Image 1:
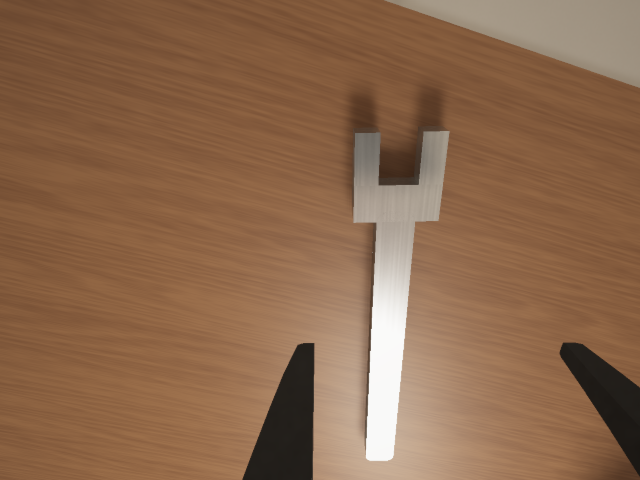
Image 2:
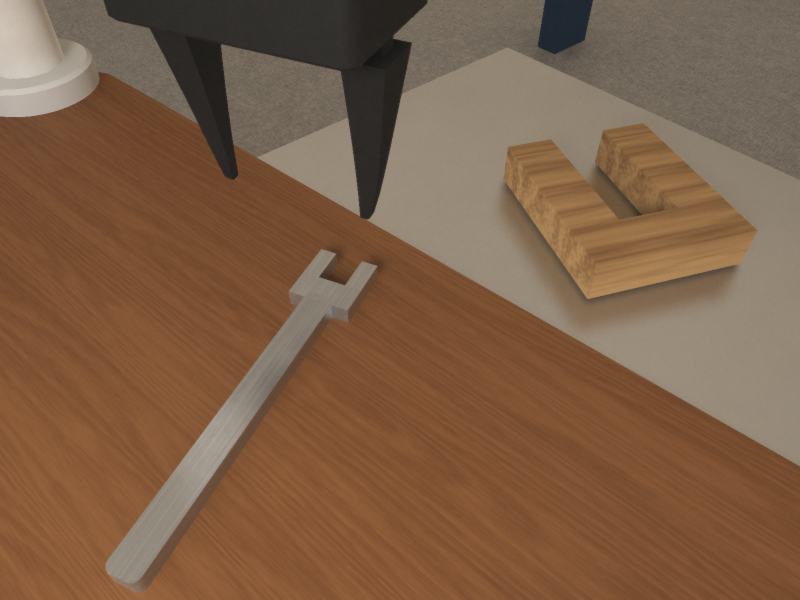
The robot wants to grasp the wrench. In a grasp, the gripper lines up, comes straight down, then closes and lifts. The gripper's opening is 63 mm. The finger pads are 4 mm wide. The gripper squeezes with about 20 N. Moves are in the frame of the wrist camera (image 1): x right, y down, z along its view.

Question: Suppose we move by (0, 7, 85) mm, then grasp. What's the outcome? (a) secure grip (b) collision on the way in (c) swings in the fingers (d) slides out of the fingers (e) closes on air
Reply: a

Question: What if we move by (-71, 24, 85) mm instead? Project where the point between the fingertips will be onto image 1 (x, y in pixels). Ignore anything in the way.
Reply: (232, 350)

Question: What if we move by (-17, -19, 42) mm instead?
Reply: (357, 263)
